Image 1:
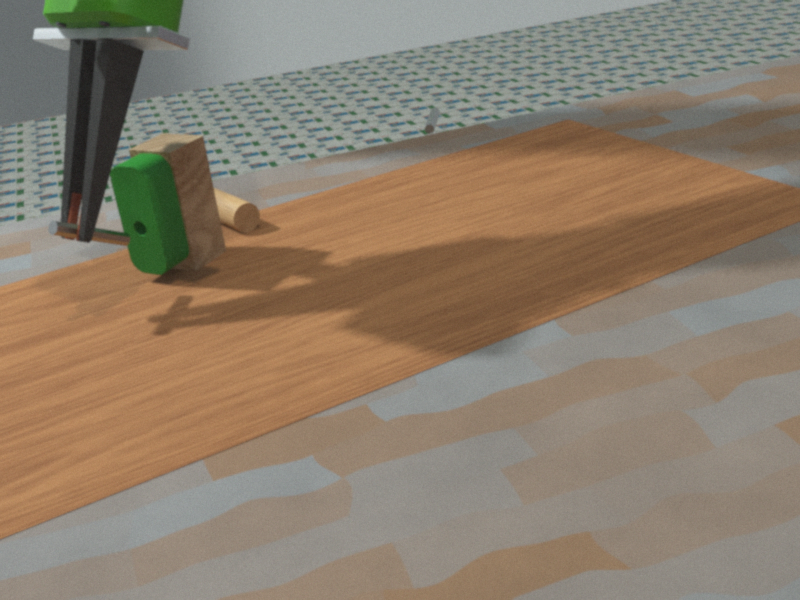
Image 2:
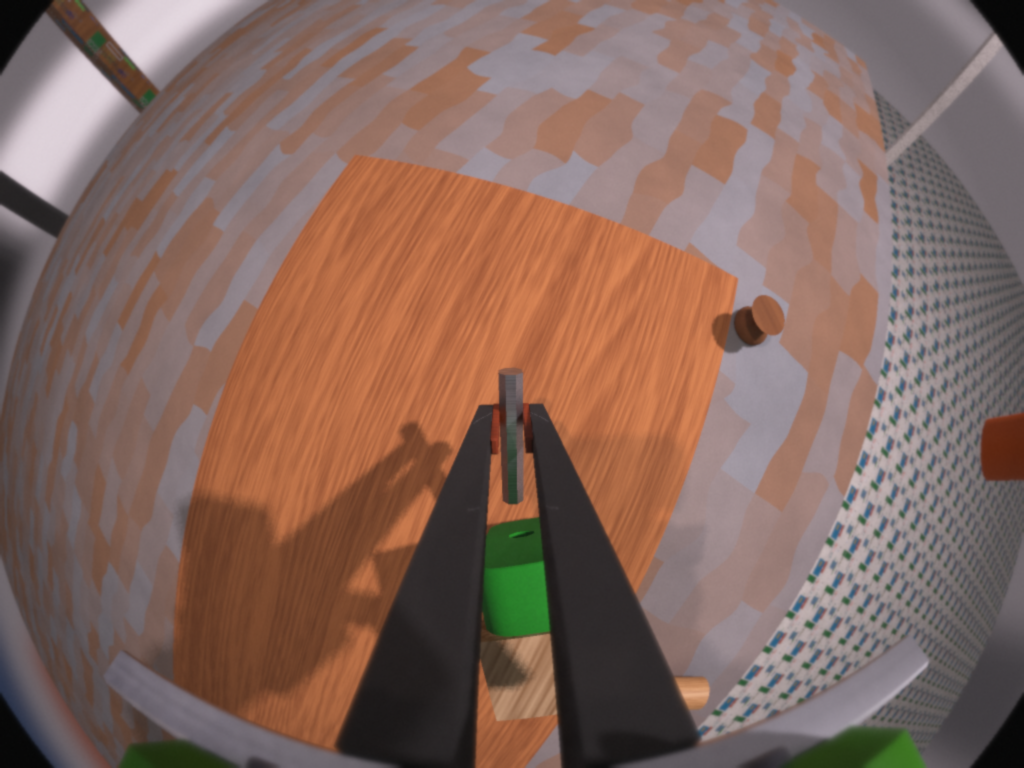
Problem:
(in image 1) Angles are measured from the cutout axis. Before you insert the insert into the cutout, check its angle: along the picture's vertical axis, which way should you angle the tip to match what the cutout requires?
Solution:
Up

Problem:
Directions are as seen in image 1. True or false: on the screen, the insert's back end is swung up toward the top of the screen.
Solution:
True

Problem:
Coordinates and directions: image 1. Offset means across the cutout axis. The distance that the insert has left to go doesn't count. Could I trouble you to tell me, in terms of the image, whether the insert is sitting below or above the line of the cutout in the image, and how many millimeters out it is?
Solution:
Below, 1.1 mm

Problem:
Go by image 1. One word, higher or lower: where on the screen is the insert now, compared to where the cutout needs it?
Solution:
lower
